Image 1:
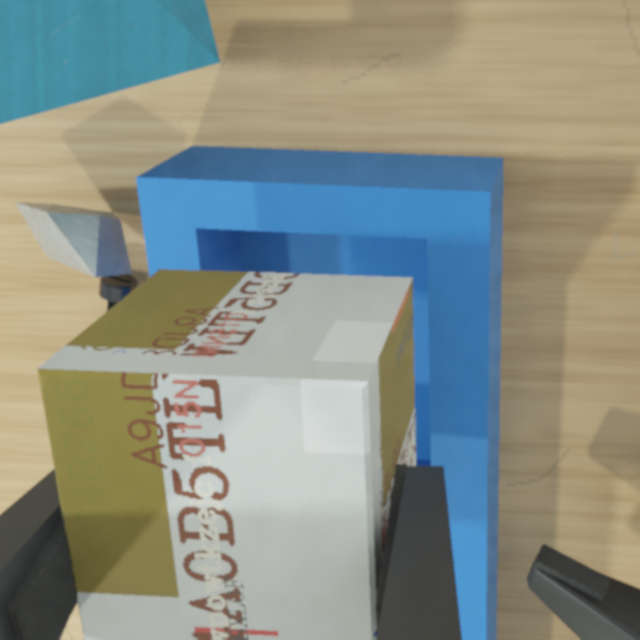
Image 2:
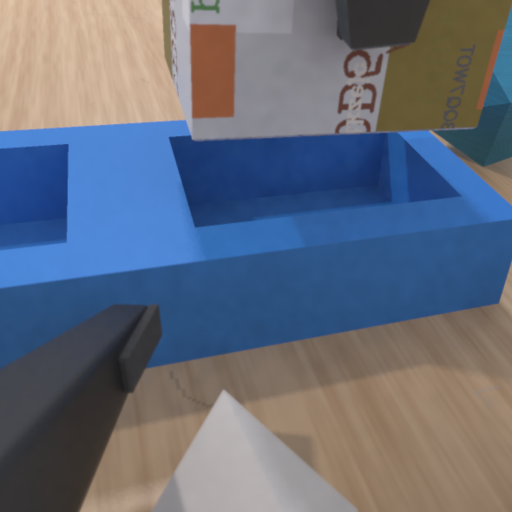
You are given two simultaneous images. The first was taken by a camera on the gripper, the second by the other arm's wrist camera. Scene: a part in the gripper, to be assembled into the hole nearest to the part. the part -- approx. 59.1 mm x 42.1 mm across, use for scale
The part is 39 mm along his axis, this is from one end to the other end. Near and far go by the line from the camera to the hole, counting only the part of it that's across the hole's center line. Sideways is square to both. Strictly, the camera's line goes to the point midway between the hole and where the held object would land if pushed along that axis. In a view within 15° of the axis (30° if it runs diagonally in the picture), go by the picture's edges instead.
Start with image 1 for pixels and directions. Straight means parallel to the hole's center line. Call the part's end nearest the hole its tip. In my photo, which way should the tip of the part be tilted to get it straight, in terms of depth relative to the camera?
Toward the camera
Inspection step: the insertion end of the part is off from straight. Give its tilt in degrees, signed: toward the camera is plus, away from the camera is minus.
-3°
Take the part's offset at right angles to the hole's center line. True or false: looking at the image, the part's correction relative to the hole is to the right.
False
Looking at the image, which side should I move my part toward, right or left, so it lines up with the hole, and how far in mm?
Left, 1 mm
